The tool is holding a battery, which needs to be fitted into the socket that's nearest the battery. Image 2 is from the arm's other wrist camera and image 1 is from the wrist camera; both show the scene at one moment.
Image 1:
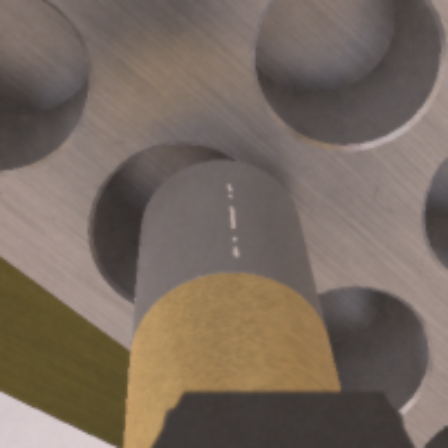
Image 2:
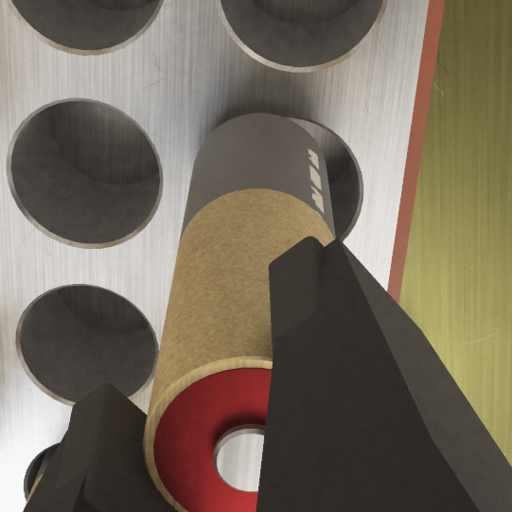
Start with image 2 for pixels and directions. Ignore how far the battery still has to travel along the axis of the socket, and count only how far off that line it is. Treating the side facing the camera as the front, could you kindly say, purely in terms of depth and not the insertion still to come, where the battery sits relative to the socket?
In front of it
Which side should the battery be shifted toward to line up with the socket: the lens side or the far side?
the far side
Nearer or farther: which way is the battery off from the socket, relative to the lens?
Nearer
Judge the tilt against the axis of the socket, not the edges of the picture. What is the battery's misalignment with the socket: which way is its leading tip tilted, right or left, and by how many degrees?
Left, 3 degrees
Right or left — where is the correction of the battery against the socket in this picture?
Right
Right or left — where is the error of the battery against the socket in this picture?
Left
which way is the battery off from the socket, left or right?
left
